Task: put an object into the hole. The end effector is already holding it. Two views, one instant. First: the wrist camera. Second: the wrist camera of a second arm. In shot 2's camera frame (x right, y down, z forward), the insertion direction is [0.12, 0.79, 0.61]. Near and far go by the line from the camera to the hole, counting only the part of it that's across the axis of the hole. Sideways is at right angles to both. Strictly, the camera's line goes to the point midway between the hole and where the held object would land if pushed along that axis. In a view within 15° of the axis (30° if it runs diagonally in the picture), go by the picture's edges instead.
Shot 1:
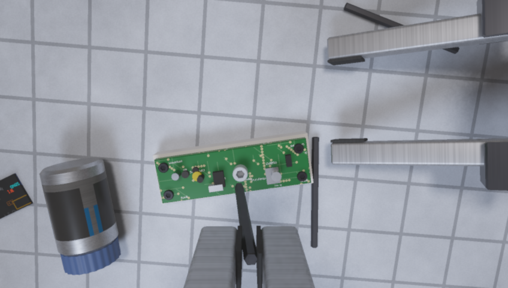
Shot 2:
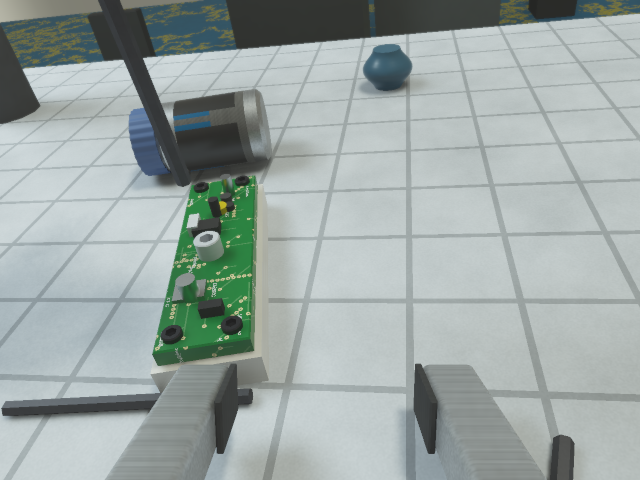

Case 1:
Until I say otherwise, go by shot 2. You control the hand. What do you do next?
Swing the object's rear end 3° right and 4° away from the camera, pivoting on its tip. Roll it 8° counterclockwise, as seen from its rear end. Move the object 0.9 mm right. Then guide it straight in.
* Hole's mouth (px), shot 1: [240, 174]
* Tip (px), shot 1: [239, 186]
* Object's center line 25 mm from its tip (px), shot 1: [241, 202]
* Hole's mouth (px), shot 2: [206, 238]
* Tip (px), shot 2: [184, 183]
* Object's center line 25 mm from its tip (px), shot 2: [156, 114]
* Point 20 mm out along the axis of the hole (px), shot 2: [190, 190]
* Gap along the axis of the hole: 22.7 mm
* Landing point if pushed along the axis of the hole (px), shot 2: [203, 238]
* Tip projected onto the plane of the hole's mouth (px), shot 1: [240, 175]
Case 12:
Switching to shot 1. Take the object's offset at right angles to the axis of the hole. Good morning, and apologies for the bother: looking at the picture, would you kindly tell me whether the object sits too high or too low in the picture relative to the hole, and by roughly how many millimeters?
Too low, by 1.0 mm
